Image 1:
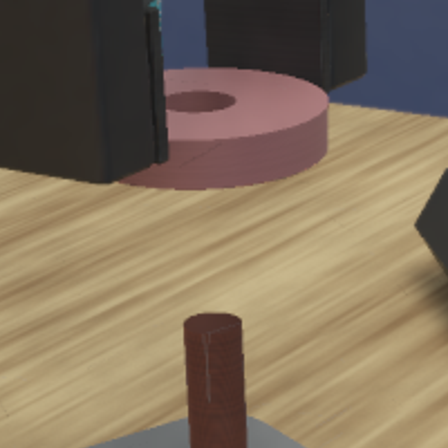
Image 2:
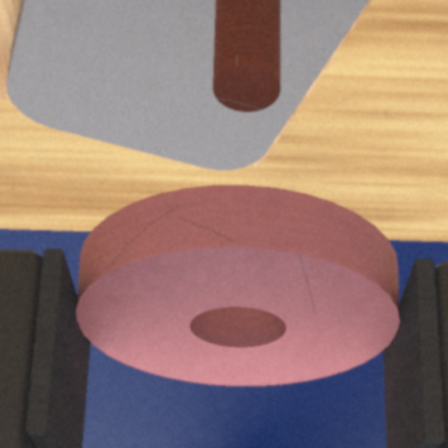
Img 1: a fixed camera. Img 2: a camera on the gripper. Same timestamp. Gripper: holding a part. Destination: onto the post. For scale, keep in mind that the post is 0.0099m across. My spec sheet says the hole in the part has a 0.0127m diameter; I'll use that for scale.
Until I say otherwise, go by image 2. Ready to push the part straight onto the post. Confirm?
Not yet. Tilt the part's rear end 2° to the near side, pivoting on its leading end. Then push it straight on.
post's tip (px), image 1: [212, 322]
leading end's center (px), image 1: [198, 148]
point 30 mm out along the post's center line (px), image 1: [203, 153]
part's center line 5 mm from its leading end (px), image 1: [197, 119]
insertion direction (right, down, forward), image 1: [0.08, 0.96, 0.28]
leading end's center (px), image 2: [239, 273]
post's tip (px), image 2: [246, 89]
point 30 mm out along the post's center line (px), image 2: [243, 270]
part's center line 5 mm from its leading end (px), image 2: [238, 306]
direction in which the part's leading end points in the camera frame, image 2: [0.02, -0.96, 0.28]
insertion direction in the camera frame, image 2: [0.01, -0.95, 0.31]
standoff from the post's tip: 31 mm
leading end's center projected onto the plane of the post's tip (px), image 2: [243, 85]
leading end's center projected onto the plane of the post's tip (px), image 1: [207, 323]
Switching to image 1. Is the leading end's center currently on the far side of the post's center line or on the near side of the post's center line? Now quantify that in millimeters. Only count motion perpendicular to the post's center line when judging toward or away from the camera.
0 mm
